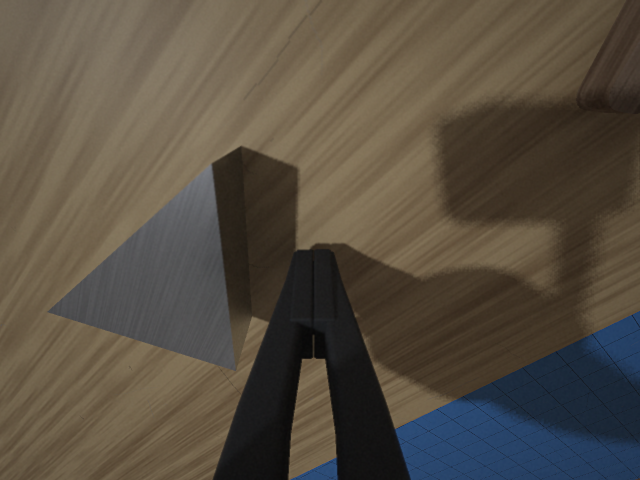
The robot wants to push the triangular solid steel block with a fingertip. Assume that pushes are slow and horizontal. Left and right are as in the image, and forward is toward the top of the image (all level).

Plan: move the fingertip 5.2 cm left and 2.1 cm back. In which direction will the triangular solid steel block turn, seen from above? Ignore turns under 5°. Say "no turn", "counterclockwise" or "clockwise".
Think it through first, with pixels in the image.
The push goes from (314, 268) to (206, 306).
In the image, it goes mostly left.
The center of mass is at (185, 271). Projected to the push's height, it's at (192, 262).
The push's line passes below the center of mass.
Pushing left, below the center of mass, turns it clockwise.
Answer: clockwise
